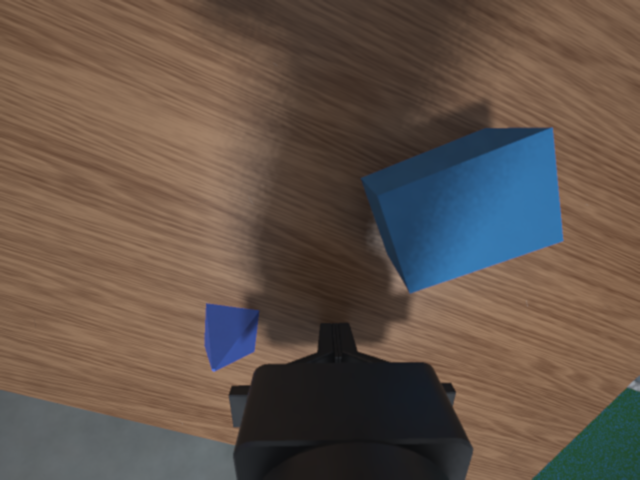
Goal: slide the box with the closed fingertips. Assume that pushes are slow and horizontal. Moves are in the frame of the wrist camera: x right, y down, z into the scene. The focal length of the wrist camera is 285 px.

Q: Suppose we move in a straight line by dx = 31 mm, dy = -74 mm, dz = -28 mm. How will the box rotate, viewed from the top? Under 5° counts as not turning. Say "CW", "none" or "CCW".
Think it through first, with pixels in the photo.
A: The push goes from [334, 331] to [397, 204].
In the photo, it goes mostly up.
The center of mass is at [450, 205]. Projected to the push's height, it's at [435, 197].
The push's line passes left of the center of mass.
Pushing up, left of the center of mass, turns it clockwise.
Answer: CW
